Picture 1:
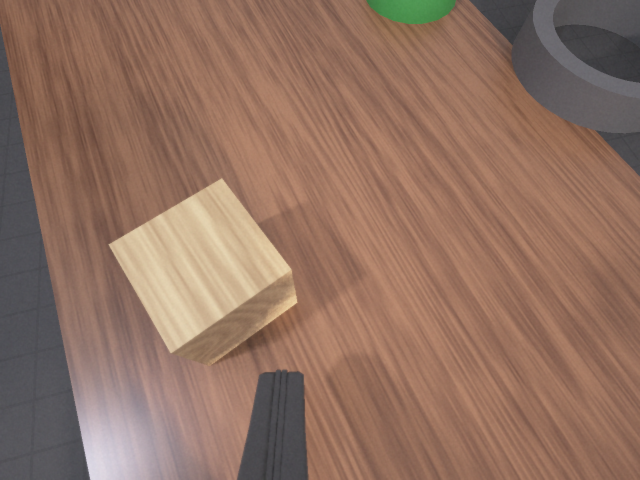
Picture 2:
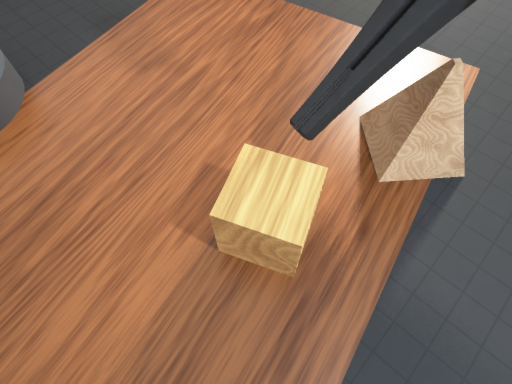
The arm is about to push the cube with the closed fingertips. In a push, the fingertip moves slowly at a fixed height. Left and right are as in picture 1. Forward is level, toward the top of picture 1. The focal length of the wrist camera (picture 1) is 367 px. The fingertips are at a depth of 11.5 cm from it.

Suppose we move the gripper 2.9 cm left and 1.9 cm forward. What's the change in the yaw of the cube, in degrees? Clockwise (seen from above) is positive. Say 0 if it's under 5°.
18

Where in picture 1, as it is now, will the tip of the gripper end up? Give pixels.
(199, 320)

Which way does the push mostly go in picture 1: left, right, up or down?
left
